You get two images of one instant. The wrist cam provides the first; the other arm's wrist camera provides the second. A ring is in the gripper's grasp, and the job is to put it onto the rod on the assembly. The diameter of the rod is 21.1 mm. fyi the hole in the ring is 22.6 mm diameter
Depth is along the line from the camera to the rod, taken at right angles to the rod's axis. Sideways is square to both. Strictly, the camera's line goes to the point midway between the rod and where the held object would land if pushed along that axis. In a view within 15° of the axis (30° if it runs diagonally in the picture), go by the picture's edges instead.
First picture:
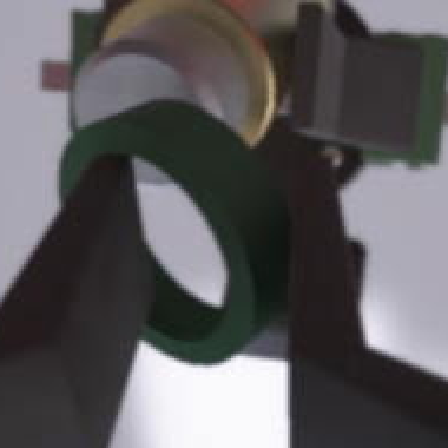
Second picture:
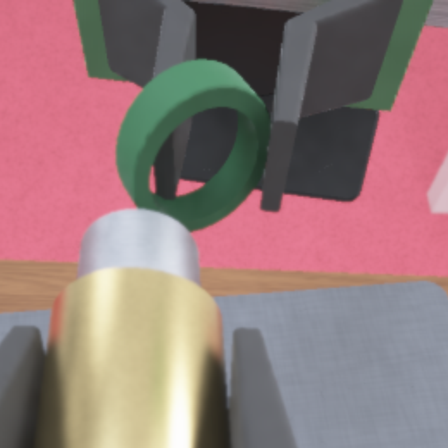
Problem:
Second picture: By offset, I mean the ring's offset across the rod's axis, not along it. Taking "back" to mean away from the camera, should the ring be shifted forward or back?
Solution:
back

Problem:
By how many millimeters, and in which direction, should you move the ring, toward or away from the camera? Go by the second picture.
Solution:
6 mm away from the camera

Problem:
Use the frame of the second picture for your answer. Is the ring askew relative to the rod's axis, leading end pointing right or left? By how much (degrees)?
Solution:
25° right

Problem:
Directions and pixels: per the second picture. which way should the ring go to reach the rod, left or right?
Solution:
left

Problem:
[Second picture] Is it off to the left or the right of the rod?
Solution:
right
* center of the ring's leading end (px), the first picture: (199, 223)
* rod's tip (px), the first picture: (143, 123)
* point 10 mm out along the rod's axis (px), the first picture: (111, 153)
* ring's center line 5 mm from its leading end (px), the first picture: (168, 241)
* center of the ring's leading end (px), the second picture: (205, 169)
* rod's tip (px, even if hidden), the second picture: (140, 251)
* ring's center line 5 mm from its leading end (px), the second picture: (193, 153)
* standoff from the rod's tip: 15 mm
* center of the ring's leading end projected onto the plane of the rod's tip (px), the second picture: (209, 227)
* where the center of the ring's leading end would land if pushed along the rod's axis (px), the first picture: (234, 169)

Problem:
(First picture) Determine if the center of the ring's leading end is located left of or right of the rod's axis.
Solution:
right

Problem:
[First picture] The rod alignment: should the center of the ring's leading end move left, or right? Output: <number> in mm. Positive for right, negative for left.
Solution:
-13
